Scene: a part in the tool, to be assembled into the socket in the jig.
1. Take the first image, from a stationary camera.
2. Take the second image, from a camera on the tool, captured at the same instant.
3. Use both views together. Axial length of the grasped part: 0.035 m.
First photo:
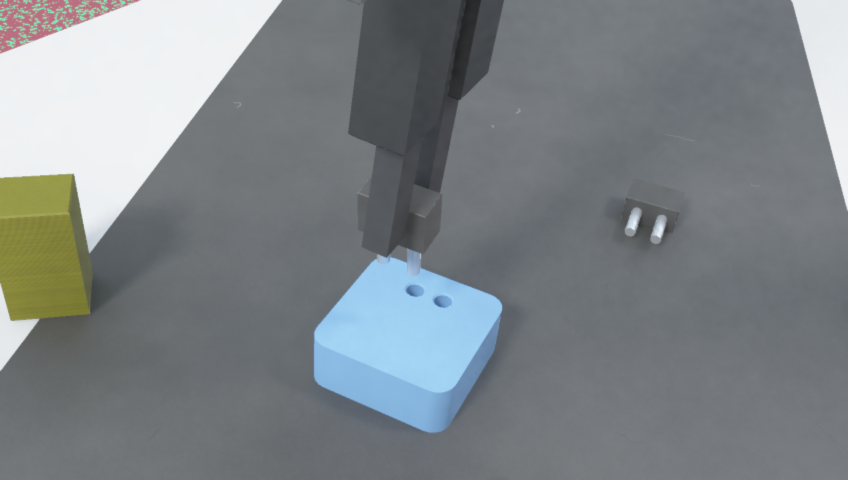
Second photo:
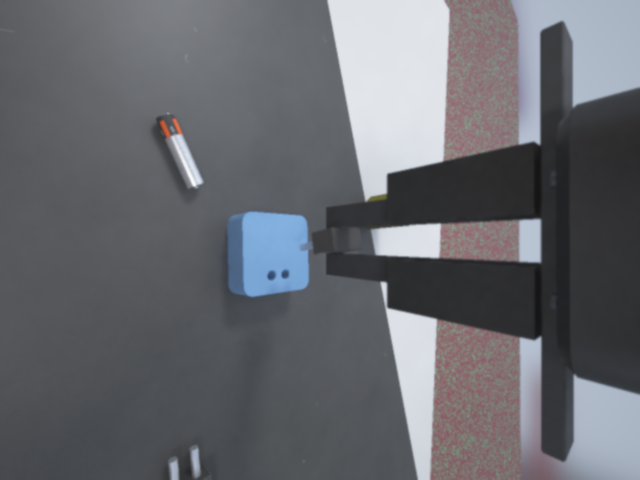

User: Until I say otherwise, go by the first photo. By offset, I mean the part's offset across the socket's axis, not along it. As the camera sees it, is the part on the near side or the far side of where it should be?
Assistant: the near side

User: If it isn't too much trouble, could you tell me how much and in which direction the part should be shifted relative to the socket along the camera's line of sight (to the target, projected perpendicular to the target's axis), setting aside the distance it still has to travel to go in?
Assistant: 15.8 mm away from the camera

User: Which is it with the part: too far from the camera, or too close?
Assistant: Too close to the camera, 15.8 mm.

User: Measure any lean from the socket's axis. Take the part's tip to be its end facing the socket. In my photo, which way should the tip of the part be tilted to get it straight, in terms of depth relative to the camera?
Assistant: Toward the camera

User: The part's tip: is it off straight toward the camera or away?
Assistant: Away, by 6°.

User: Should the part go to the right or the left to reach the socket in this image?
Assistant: The right

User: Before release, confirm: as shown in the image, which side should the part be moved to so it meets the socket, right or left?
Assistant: Right

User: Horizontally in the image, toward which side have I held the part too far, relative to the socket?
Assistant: The left.
